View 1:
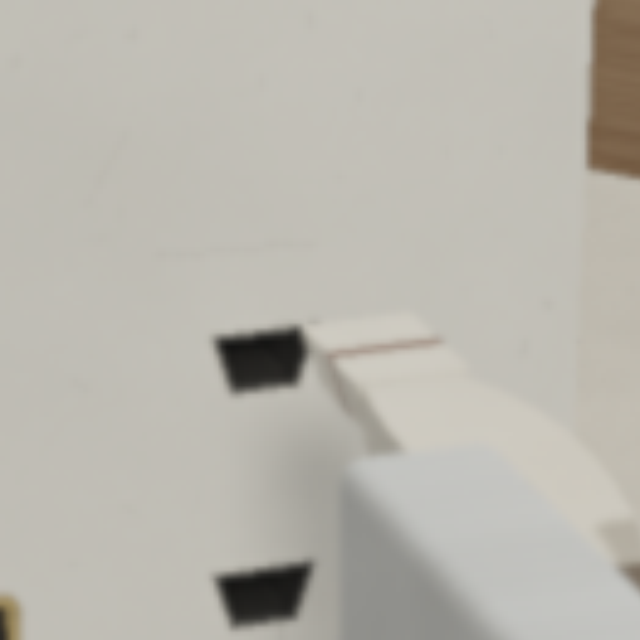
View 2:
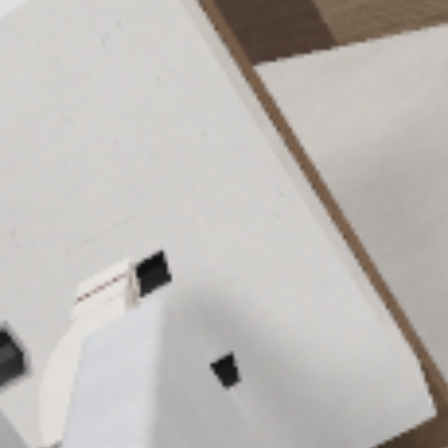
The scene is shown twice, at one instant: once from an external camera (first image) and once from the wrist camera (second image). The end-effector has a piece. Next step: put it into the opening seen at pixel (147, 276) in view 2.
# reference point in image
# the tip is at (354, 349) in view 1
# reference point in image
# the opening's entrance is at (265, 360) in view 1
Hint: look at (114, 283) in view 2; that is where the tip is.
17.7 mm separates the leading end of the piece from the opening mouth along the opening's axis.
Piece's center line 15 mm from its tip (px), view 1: (431, 426)
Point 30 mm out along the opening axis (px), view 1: (413, 525)
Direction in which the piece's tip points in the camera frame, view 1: [-0.31, -0.39, 0.86]
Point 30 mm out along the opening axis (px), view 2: (143, 373)
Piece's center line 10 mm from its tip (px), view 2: (108, 314)
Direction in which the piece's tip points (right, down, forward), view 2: [0.01, -0.38, 0.93]
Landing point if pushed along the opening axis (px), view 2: (119, 232)
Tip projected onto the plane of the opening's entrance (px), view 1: (269, 260)
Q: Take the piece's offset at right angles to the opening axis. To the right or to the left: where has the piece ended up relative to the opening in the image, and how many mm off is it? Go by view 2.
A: To the left, 4 mm
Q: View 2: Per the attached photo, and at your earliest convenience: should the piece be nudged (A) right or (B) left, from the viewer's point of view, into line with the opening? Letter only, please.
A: A
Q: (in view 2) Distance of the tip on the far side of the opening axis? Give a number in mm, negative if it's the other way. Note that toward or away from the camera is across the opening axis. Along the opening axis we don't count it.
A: -7
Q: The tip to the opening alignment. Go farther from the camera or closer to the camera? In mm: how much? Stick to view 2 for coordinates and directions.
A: Farther, 7 mm
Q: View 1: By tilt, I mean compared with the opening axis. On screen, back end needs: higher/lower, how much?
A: Lower, 1.9°
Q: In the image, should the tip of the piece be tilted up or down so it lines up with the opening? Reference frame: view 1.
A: up
